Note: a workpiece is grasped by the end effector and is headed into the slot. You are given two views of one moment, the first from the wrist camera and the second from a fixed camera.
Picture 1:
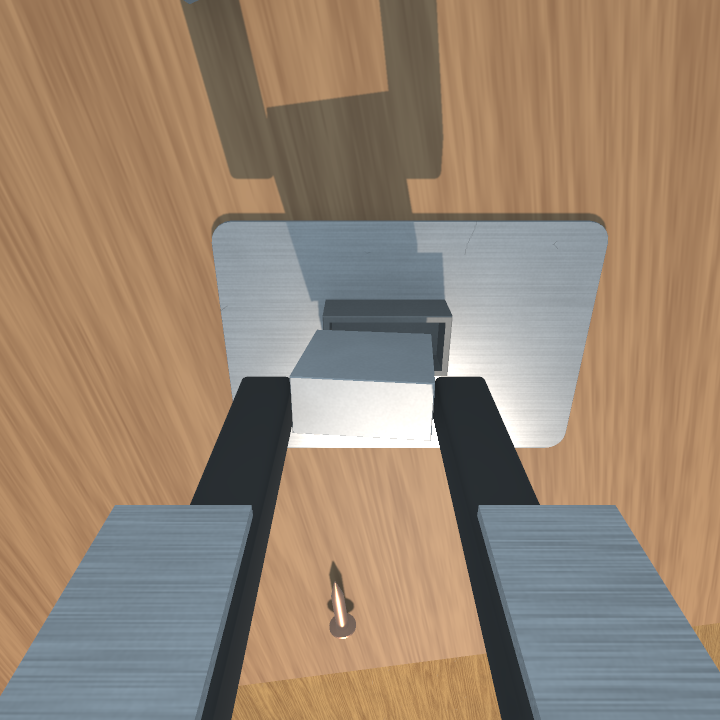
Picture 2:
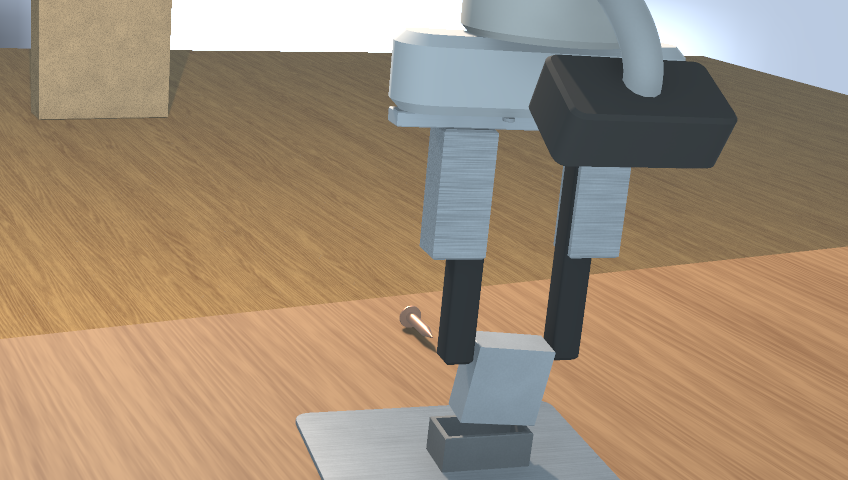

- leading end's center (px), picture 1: (373, 355)
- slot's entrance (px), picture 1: (386, 347)
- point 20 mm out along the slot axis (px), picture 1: (390, 376)
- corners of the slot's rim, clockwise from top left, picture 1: (329, 322), (445, 322), (441, 371), (330, 371)
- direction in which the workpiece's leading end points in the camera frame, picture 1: [0.11, -0.37, 0.92]
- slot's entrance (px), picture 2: (481, 424)
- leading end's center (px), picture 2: (491, 415)
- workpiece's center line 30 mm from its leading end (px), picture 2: (507, 355)
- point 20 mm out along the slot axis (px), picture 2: (486, 383)
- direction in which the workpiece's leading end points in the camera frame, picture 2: [-0.22, 0.92, 0.33]
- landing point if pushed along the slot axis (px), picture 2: (490, 423)
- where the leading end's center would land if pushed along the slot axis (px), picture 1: (372, 350)

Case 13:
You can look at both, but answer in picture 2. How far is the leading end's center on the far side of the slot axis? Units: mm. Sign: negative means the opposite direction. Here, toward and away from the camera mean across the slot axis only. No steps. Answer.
2.9

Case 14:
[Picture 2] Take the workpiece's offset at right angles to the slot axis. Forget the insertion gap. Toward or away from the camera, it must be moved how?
Toward the camera

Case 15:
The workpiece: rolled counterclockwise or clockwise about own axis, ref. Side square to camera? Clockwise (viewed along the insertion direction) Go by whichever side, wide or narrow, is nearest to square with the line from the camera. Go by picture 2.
counterclockwise
